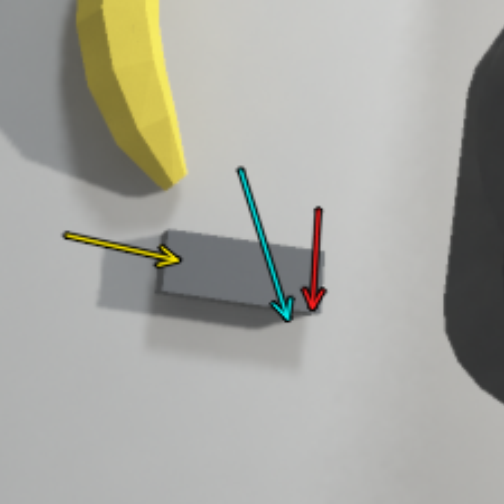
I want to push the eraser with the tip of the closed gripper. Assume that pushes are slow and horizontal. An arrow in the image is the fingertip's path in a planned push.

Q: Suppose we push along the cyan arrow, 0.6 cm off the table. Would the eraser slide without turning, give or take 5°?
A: No
